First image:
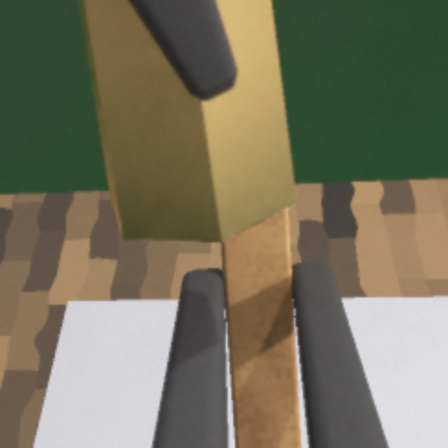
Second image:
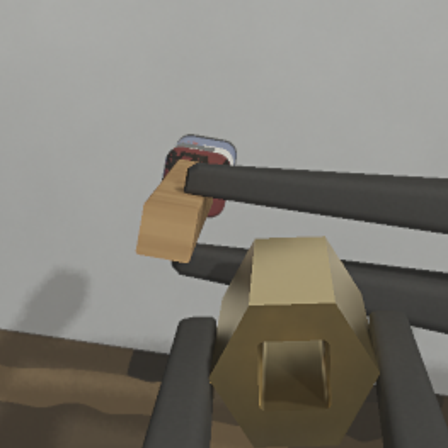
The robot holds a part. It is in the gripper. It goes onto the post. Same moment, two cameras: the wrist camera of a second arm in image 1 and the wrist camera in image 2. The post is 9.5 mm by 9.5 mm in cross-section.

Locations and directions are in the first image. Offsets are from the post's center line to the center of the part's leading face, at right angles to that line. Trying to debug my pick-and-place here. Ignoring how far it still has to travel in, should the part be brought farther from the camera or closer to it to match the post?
Farther
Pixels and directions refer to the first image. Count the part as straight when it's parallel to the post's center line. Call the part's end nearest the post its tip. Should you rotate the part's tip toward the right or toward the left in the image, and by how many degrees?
Toward the left, 4°
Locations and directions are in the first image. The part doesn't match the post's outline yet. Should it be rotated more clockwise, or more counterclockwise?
It should be rotated more clockwise.
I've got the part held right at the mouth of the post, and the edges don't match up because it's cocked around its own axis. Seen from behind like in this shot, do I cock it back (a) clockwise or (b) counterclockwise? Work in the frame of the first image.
a
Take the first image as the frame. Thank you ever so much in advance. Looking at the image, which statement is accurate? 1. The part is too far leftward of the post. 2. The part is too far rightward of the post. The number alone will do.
1
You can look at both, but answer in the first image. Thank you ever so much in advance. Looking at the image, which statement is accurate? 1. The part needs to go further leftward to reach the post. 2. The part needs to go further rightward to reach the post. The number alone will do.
2
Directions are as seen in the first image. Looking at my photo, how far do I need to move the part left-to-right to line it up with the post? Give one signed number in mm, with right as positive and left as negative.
+6.5 mm
